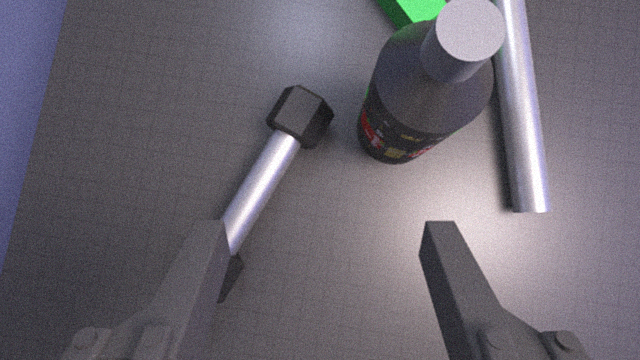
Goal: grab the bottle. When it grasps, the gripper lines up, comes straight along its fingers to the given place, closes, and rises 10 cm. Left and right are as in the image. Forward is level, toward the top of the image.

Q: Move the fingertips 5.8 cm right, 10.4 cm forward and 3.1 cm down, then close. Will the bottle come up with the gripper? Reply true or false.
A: true
